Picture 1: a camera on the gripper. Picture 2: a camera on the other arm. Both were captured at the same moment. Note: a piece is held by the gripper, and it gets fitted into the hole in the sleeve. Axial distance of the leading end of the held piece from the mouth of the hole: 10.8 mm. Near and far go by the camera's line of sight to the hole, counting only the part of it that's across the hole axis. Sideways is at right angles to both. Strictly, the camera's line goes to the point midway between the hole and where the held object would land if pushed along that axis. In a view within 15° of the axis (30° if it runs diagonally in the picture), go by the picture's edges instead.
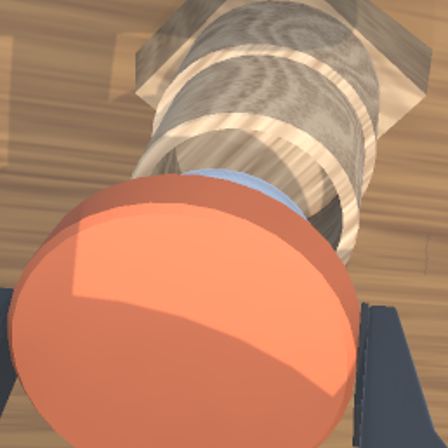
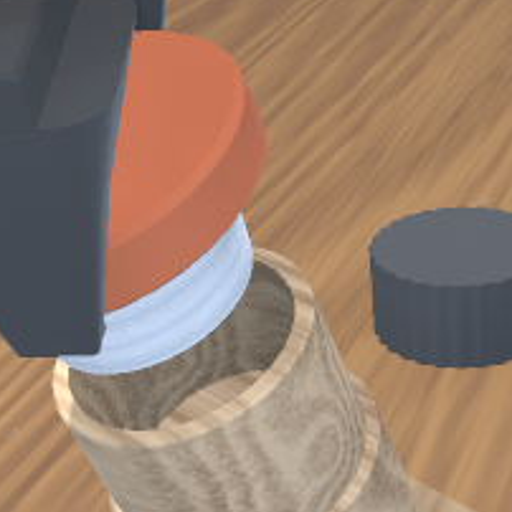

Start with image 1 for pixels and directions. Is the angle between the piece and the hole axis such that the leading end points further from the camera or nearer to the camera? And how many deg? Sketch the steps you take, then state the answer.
If it were straight, the piece would be seen about 35° from end-on
It's seen about 35° from end-on
Its tail end leans 35 - 35 = 0°
So: 0°
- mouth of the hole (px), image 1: (242, 218)
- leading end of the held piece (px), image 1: (222, 254)
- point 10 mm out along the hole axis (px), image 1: (232, 252)
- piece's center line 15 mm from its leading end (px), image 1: (198, 313)
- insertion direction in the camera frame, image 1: [0.00, -0.39, 0.92]
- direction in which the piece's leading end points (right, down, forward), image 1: [0.03, -0.38, 0.93]
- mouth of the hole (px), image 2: (179, 338)
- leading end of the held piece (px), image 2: (147, 287)
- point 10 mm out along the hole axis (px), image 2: (152, 285)
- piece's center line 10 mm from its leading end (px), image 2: (115, 233)
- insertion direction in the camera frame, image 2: [0.32, 0.73, 0.61]
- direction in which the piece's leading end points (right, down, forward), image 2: [0.34, 0.70, 0.63]
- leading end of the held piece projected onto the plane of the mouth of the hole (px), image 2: (177, 344)
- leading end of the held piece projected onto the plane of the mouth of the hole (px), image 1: (234, 217)

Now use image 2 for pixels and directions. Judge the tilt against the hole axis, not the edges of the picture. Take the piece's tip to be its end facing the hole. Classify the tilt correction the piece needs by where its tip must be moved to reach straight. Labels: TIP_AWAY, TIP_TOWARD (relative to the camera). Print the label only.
TIP_TOWARD

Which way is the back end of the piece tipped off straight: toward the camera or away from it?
The back end is tipped toward the camera.
